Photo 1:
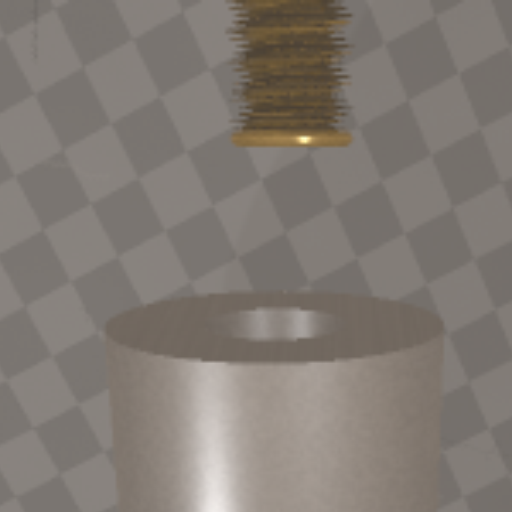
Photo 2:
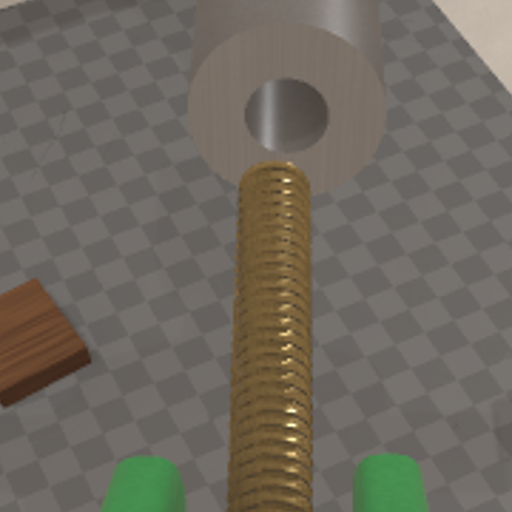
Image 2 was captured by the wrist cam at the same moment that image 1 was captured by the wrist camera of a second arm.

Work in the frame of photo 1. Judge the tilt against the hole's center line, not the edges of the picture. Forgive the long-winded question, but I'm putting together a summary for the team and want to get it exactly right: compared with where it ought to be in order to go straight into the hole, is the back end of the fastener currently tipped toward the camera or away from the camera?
Away
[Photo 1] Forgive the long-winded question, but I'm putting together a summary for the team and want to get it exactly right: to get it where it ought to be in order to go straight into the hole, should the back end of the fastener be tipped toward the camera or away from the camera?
Toward
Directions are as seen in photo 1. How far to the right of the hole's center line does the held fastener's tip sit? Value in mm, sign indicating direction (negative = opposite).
1.3
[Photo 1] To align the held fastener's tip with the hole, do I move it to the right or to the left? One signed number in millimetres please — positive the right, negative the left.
-1.3
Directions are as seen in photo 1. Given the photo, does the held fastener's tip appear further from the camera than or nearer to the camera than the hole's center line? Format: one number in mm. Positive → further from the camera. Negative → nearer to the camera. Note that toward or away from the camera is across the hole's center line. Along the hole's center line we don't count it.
1.4
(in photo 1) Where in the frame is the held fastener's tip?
[291, 146]
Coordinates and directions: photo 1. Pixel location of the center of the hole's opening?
[274, 323]
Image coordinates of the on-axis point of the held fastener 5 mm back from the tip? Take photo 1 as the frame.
[290, 56]
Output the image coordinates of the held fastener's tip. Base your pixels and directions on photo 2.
[274, 186]
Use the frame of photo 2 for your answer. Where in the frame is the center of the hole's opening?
[286, 116]
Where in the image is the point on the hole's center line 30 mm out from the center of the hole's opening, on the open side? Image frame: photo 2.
[285, 302]
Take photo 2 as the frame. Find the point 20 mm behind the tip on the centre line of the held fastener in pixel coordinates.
[272, 329]
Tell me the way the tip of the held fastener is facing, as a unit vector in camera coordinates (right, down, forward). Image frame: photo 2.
[-0.01, -0.87, 0.50]
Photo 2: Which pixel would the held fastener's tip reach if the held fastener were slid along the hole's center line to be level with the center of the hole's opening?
[275, 127]
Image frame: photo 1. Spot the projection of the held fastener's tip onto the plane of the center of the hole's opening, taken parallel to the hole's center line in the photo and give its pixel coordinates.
[294, 319]
